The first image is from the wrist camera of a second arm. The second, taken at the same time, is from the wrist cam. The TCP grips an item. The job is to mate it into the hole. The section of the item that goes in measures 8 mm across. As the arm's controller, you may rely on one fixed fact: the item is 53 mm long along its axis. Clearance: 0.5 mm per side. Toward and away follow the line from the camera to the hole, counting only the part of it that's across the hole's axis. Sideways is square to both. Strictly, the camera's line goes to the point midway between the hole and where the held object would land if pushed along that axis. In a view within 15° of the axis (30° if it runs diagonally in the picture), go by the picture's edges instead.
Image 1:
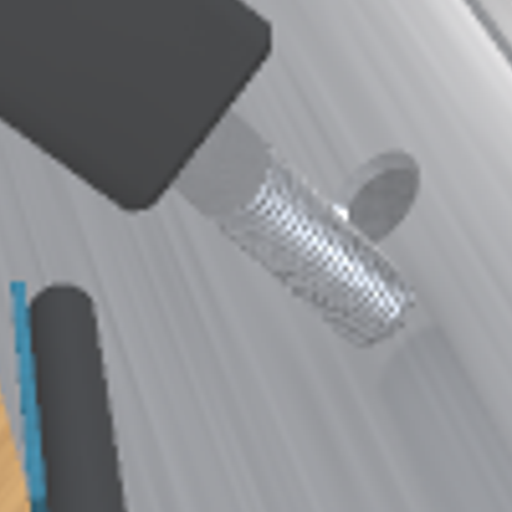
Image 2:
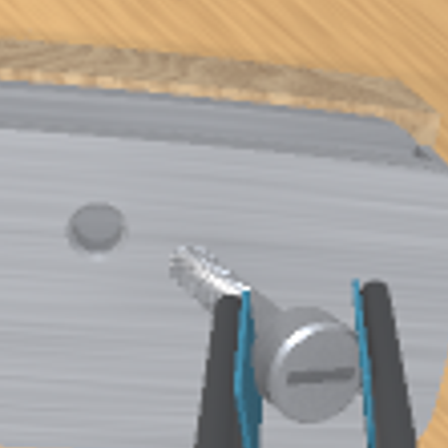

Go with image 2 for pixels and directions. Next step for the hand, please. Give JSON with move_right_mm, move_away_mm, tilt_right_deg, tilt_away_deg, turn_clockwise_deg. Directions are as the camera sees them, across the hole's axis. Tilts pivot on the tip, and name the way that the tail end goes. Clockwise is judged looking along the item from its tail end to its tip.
{"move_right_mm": -16.1, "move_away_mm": -6.5, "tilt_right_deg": -16, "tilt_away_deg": 4, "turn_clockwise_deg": 0}

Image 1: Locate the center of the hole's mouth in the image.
[372, 201]

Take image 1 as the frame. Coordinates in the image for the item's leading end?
[373, 307]

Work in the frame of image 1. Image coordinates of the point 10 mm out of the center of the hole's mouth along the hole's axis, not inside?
[305, 145]

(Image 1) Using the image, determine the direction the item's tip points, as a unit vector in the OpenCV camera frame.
[0.58, 0.39, 0.72]

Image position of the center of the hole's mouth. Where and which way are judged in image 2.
[97, 232]

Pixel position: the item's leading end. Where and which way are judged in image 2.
[188, 264]

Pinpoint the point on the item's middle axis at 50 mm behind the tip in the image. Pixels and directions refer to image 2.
[312, 368]

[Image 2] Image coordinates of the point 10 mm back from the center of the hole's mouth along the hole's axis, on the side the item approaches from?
[97, 253]

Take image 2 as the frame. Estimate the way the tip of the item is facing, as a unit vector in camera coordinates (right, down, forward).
[-0.45, -0.33, 0.83]

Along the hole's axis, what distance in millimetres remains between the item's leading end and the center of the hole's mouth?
3.5 mm

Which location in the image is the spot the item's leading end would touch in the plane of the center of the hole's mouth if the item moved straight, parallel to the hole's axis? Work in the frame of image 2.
[187, 257]

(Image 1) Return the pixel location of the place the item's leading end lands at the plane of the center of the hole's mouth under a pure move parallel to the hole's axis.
[397, 326]

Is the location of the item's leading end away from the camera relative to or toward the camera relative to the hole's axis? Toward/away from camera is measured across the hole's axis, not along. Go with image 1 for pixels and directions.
Toward
